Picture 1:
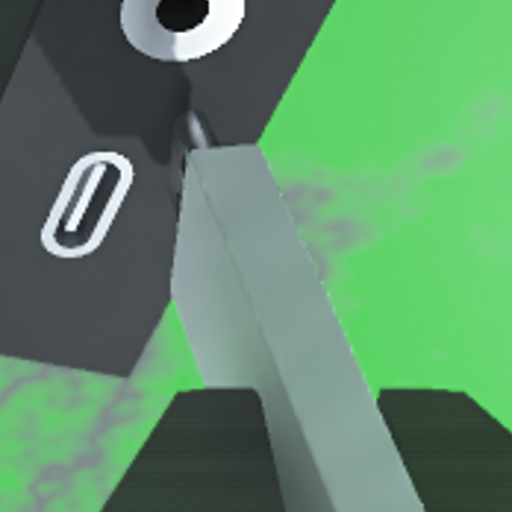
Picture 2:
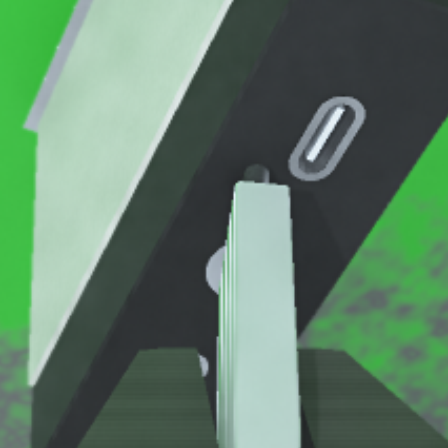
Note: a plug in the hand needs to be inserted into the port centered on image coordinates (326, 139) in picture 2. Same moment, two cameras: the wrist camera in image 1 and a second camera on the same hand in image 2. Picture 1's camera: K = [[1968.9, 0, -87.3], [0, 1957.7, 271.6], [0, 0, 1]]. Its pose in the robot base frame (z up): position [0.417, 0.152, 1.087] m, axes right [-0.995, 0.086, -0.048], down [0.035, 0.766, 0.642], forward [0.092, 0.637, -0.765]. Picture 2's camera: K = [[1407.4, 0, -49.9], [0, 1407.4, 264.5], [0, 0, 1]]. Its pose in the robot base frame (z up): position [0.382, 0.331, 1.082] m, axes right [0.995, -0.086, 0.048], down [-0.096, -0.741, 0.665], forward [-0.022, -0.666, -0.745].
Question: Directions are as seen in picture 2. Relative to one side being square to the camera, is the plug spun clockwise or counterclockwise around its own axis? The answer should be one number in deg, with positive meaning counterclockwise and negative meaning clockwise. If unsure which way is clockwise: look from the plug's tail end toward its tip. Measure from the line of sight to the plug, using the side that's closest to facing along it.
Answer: -8
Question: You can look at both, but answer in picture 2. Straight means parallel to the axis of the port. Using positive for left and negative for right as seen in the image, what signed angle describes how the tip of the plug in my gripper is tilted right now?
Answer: -4°
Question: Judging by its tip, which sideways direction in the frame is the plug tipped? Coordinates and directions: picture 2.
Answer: Right
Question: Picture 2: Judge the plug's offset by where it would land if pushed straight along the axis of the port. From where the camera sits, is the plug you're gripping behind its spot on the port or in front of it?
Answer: Behind
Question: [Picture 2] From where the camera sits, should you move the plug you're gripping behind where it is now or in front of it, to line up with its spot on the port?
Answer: In front
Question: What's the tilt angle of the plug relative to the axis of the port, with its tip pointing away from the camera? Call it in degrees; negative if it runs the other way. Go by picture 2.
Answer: 3
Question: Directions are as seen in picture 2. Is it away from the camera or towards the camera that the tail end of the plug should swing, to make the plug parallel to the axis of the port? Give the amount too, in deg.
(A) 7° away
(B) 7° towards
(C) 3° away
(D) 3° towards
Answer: C
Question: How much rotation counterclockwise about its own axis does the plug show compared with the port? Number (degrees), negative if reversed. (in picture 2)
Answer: 18
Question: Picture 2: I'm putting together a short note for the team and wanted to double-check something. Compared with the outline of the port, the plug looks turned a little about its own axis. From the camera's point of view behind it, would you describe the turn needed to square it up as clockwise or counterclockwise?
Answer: Clockwise
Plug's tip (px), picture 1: (186, 152)
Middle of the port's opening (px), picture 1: (86, 205)
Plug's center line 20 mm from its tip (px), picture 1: (265, 347)
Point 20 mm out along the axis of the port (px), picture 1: (126, 394)
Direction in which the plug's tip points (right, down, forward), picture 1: [-0.16, -0.69, 0.71]
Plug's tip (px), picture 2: (252, 196)
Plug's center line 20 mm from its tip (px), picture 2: (254, 320)
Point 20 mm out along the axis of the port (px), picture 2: (356, 265)
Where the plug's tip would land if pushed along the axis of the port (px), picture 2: (251, 186)
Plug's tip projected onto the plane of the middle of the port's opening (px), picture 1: (181, 136)
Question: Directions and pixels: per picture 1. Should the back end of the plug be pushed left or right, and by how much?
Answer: Left, 5°
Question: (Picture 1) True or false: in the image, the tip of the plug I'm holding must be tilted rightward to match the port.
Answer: True
